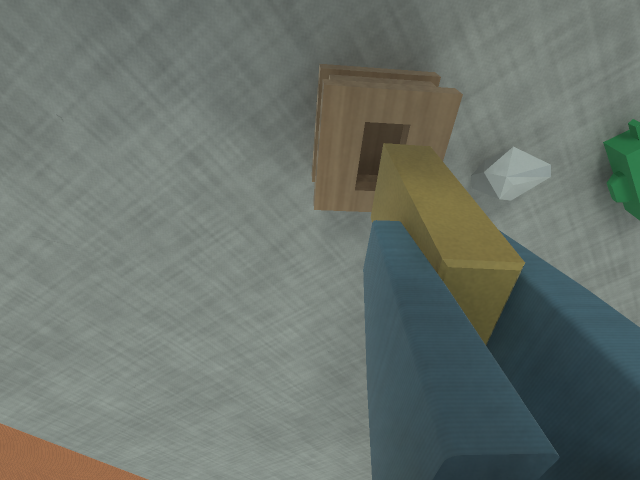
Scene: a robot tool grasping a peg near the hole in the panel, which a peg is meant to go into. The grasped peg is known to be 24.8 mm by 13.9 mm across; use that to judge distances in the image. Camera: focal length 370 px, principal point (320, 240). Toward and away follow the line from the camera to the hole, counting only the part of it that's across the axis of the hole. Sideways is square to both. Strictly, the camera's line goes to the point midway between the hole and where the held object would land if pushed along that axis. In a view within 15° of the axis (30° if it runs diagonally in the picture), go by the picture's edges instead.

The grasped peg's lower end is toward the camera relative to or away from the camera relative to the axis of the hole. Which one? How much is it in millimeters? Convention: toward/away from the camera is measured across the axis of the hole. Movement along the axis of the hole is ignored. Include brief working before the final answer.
Tip at (398, 182), hole at (381, 159)
Gap along the axis ≈ 26.1 mm
Pushed straight in, it lands at (382, 148)
Its miss has a component of 8.7 px toward the camera
Scale that way ≈ 2.44 px/mm
Offset = 8.7 / 2.44 = 3.6 mm
Answer: toward, 3.6 mm

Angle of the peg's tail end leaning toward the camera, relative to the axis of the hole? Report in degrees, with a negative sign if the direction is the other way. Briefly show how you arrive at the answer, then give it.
If it were straight, the peg would be seen about 31° from end-on
It's seen about 28° from end-on
Its tail end leans 31 - 28 = 3° toward the camera, so its tip points away from the camera
Answer: 3

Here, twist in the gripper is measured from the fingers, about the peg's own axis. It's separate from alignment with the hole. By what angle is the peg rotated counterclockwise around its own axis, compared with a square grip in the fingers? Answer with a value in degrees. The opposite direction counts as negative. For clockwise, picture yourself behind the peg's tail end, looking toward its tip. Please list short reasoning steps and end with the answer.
Across its tip, its midline runs from (379, 181) to (417, 183)
Square in the fingers, that would run from (379, 181) to (417, 183)
So it's rolled about 0°
Answer: 0

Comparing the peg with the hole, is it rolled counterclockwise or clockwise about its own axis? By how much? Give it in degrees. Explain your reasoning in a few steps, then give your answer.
Across its tip, its midline runs from (379, 181) to (417, 183)
Matched to the hole, that would run from (379, 181) to (417, 183)
So it's rolled about 0°
Answer: 0°

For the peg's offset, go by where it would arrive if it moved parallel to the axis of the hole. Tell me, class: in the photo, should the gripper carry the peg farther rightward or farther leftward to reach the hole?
It should carry it farther leftward.

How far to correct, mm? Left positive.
2.0 mm
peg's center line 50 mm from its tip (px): (449, 288)
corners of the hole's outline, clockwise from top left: (365, 121), (410, 124), (395, 192), (354, 190)
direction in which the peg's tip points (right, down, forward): [-0.02, -0.55, 0.84]
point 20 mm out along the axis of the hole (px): (392, 184)
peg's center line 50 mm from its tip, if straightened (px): (452, 299)
